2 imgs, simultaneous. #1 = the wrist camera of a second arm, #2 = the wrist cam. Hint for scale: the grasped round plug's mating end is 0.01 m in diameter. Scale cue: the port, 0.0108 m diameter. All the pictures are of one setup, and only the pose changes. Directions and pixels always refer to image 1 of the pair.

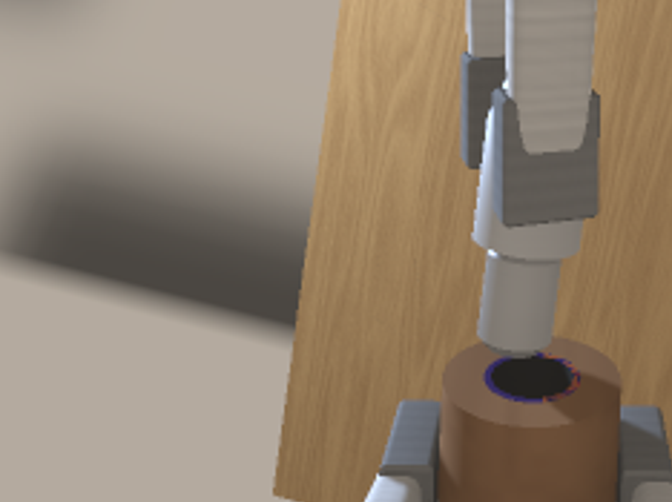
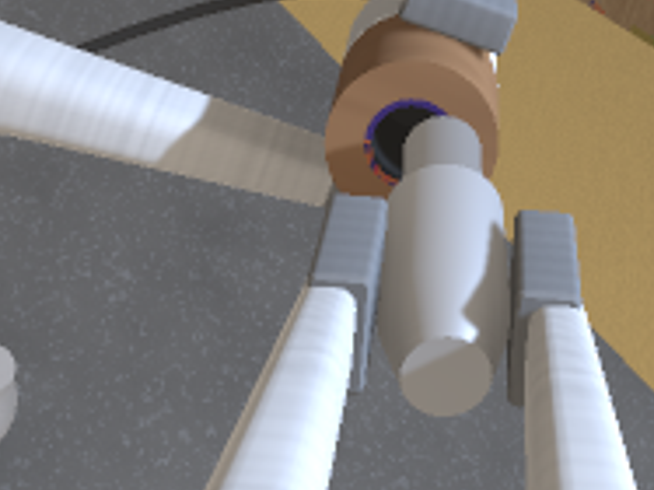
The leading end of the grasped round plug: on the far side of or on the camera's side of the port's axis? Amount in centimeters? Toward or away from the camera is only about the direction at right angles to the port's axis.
0.34 cm to the far side

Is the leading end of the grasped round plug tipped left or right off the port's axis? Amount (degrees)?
5° left

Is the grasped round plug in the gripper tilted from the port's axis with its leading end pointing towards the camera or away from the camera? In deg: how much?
5° towards

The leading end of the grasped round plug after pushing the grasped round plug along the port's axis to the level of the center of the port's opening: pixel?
x=512, y=363

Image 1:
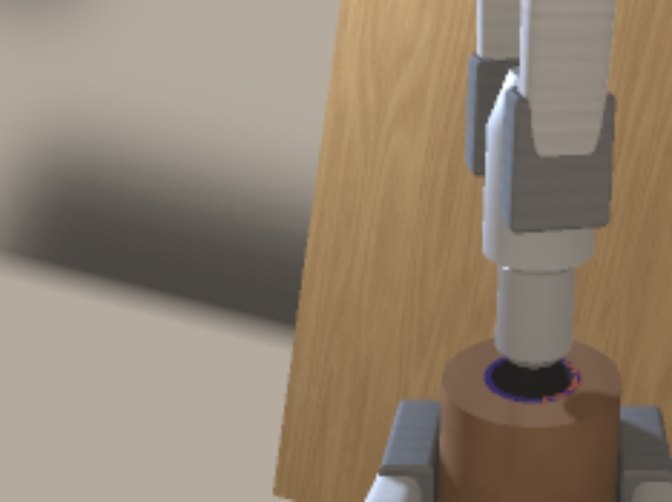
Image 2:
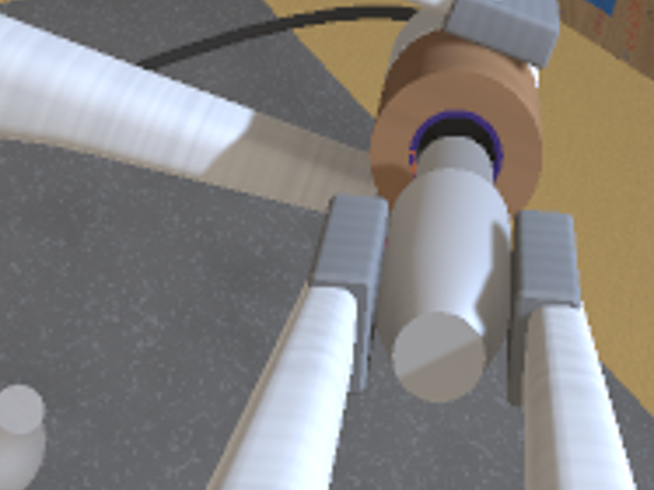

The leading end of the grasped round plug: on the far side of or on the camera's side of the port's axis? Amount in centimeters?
0.00 cm

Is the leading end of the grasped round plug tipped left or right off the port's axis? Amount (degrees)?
0°

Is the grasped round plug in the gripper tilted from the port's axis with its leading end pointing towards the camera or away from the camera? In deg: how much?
0°

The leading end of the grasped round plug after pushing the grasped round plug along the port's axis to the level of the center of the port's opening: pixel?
x=532, y=376
